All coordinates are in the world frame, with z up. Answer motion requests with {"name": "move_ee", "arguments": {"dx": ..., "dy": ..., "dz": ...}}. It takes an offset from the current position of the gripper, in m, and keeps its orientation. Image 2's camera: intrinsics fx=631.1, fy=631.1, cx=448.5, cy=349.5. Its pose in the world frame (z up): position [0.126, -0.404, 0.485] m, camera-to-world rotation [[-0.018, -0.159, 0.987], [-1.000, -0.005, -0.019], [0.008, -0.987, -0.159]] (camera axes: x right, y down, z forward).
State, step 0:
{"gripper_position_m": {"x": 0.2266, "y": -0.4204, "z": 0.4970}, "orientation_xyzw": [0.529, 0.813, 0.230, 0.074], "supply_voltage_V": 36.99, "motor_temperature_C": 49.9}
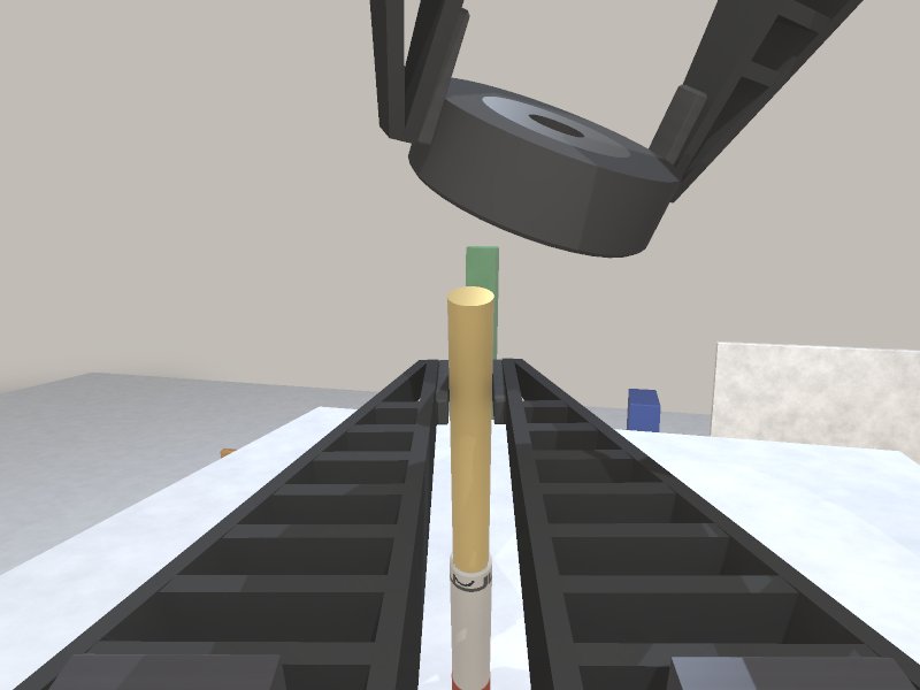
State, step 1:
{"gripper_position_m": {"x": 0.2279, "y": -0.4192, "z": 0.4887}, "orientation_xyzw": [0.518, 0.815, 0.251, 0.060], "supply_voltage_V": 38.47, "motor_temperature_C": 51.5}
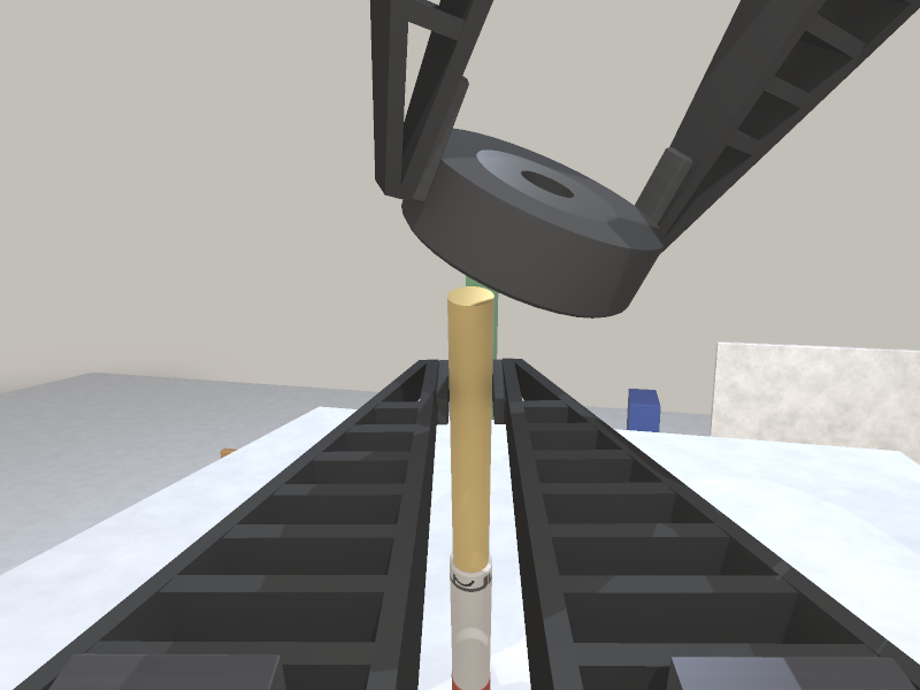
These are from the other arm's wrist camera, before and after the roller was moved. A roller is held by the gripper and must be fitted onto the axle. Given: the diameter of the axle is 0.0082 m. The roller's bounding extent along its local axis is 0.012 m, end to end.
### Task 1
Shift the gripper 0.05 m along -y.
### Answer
{"name": "move_ee", "arguments": {"dx": 0.0000, "dy": -0.0500, "dz": 0.0000}}

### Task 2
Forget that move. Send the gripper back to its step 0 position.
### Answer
{"name": "move_ee", "arguments": {"dx": -0.0013, "dy": -0.0012, "dz": 0.0083}}
